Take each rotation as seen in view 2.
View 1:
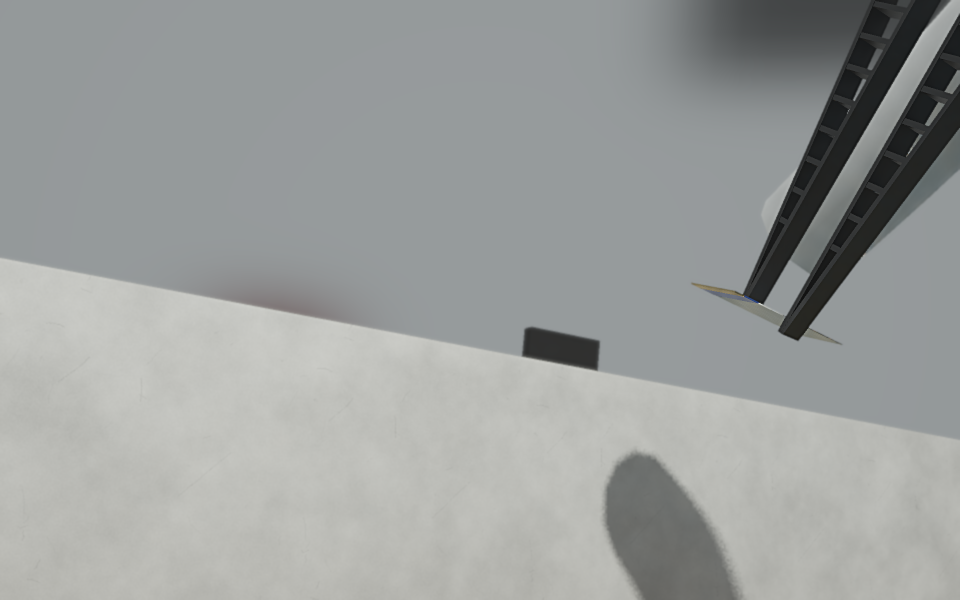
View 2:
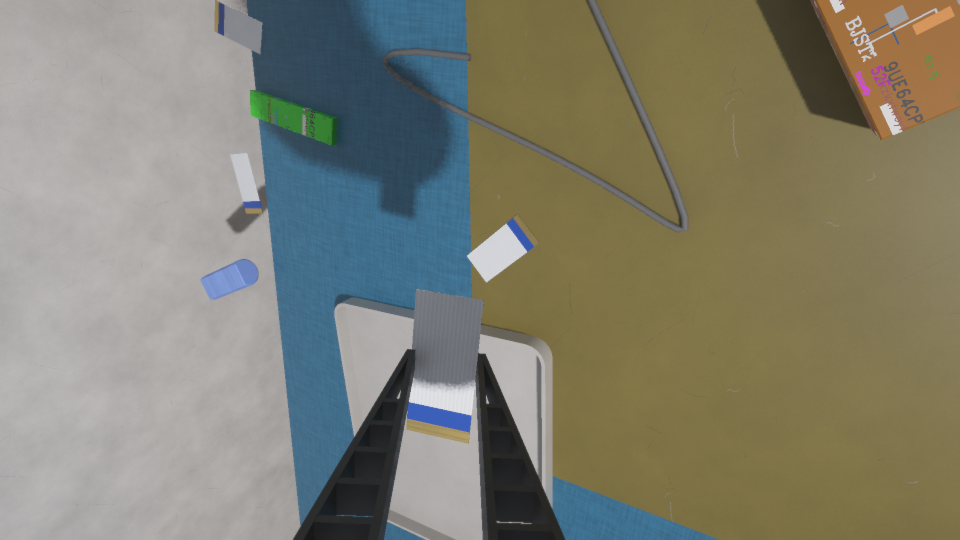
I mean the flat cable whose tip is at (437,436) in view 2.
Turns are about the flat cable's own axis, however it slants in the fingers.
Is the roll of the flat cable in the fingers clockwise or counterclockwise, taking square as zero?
Clockwise
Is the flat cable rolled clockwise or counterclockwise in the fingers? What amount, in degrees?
Clockwise, 15°
